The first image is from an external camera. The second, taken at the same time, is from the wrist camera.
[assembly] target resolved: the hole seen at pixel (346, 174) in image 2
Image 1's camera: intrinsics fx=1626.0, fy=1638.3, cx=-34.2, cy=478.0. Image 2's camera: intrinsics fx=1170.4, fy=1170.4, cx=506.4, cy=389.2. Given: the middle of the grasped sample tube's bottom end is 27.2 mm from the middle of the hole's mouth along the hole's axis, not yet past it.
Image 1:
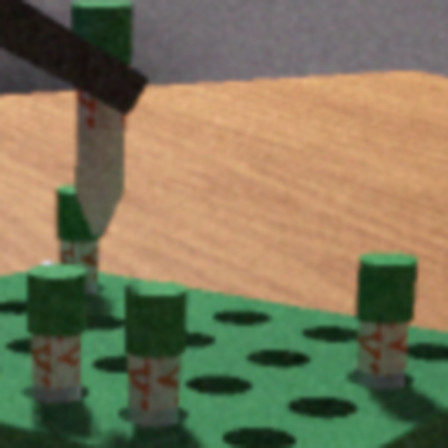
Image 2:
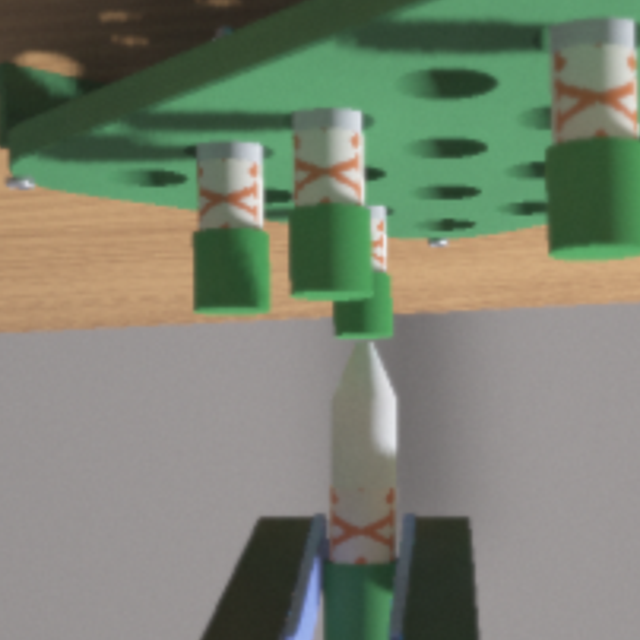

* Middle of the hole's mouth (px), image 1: (219, 384)
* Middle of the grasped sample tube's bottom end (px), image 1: (98, 234)
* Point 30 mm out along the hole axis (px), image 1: (225, 218)
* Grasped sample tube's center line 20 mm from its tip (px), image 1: (100, 118)
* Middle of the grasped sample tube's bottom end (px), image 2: (364, 342)
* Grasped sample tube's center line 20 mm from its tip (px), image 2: (363, 495)
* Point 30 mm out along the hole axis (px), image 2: (351, 373)
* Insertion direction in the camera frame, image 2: [-0.03, -1.00, 0.04]
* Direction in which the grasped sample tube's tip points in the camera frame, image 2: [0.00, -1.00, 0.04]
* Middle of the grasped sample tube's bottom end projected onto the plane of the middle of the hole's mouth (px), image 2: (358, 137)
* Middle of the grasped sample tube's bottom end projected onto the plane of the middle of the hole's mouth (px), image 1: (97, 384)

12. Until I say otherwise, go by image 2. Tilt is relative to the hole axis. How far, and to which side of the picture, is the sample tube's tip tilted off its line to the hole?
2° to the right

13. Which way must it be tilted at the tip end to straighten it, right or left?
left

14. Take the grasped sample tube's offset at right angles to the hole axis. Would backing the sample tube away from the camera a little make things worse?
No

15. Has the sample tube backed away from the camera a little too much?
No

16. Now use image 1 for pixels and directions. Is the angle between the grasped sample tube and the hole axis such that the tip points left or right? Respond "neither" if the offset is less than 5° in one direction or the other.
neither
